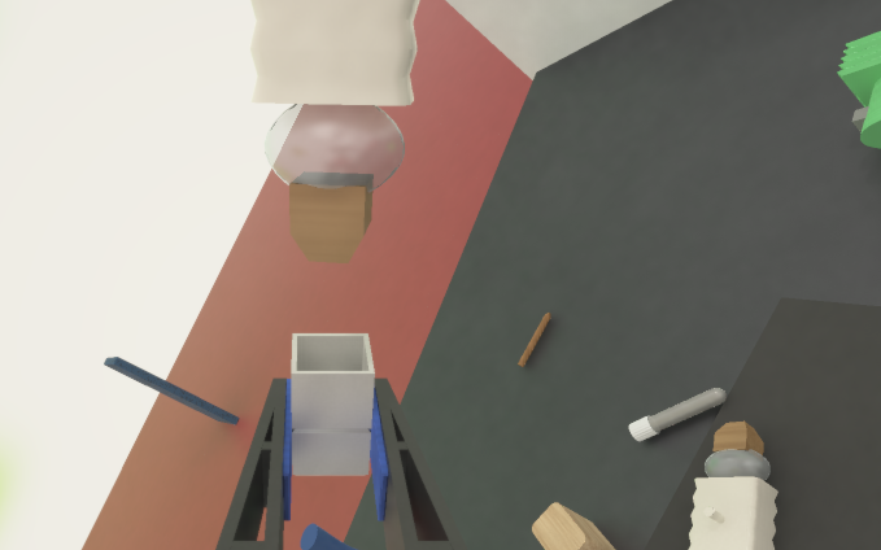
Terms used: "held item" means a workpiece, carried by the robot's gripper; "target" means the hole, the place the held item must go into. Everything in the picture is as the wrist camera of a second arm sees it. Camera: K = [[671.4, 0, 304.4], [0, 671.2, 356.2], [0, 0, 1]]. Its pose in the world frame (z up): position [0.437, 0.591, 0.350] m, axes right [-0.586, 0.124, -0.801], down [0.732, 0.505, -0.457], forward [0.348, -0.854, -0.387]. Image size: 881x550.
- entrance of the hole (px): (331, 352)
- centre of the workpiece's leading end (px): (331, 257)
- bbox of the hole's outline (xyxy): [296, 335, 369, 370]
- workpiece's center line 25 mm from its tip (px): (333, 144)
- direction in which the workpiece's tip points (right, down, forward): [0.00, 0.91, 0.41]
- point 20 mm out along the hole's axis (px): (333, 276)
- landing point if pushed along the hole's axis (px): (329, 343)

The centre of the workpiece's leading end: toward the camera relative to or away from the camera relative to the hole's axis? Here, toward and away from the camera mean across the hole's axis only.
away

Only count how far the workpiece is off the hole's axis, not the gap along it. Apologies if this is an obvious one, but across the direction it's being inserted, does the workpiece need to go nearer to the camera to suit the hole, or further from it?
nearer

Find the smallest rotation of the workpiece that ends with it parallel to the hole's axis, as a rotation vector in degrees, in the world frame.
[-4, 1, -5]

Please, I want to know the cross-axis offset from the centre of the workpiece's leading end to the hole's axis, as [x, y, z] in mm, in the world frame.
[0.1, 4.6, 0.2]

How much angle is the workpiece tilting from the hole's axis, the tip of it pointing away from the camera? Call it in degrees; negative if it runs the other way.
-6

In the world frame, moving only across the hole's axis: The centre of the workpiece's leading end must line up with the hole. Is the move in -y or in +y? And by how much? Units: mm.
5 mm +y

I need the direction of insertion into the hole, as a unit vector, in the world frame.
[0.81, 0.00, -0.59]

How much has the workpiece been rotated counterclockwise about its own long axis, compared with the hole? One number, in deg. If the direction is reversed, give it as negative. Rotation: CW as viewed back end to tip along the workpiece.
-11

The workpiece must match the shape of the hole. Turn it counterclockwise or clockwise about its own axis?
counterclockwise

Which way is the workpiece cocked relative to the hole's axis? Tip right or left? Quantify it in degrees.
0 deg
